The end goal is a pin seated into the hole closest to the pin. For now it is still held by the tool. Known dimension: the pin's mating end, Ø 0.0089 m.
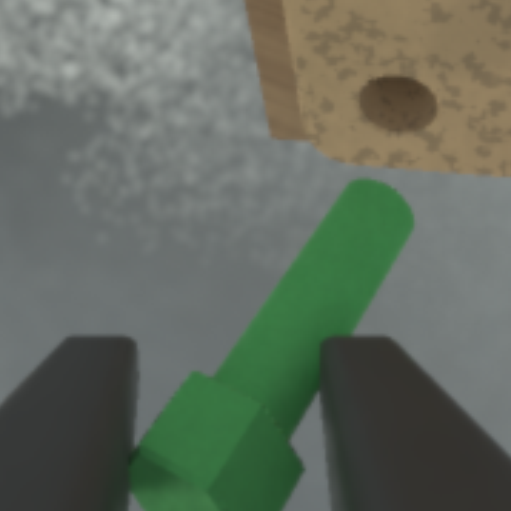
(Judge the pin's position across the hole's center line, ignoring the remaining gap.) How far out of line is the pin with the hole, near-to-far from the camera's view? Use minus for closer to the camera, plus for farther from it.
+3.0 mm
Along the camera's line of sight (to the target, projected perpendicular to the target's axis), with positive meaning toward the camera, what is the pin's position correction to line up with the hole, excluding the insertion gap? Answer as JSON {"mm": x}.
{"mm": 3.0}
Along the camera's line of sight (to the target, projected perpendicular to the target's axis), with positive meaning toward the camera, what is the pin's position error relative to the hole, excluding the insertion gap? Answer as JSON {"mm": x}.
{"mm": -3.0}
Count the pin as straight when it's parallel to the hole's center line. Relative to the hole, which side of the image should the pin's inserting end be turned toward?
Left
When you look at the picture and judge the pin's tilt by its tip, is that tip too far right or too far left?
The tip is too far right.
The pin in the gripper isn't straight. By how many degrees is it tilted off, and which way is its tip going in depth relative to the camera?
3.6°, tip away from the camera
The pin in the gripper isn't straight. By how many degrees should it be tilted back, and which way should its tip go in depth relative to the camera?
3.6°, tip toward the camera
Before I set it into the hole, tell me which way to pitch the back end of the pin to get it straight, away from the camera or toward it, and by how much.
Away from the camera by 3.6°
